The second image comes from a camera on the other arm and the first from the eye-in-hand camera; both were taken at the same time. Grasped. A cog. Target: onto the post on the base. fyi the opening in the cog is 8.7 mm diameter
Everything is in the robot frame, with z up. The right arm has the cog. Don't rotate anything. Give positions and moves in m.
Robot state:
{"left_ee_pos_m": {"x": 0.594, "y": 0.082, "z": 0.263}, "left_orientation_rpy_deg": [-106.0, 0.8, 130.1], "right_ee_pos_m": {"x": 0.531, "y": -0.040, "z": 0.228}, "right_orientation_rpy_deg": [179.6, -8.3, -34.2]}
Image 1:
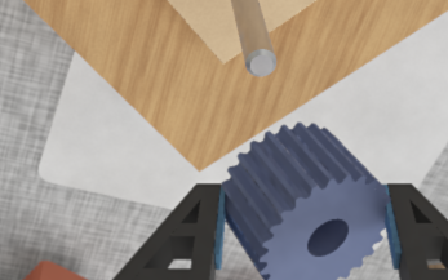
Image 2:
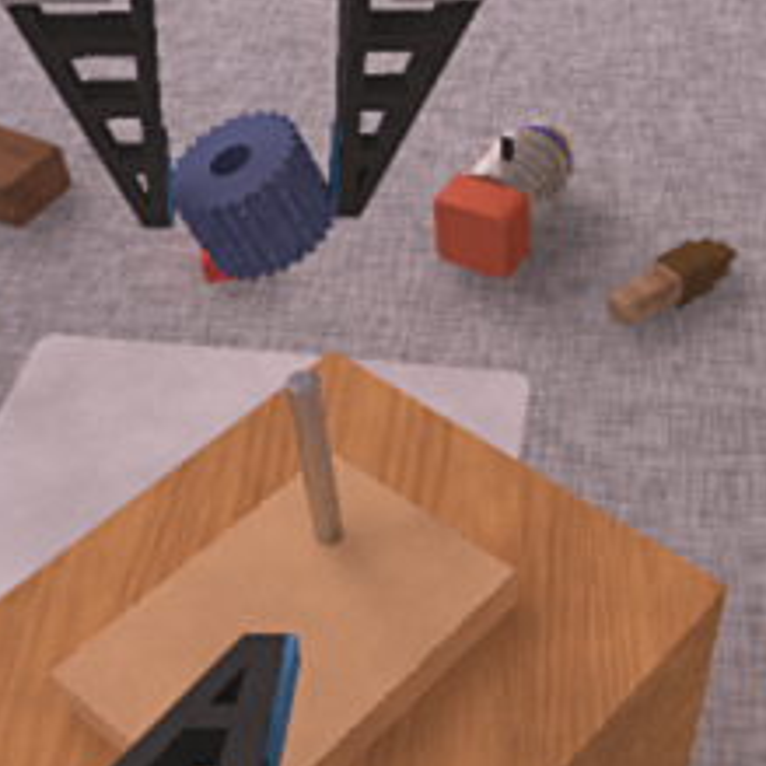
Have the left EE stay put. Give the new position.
{"x": 0.594, "y": 0.082, "z": 0.263}

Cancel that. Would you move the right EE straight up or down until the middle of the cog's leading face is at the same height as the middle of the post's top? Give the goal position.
{"x": 0.531, "y": -0.040, "z": 0.195}
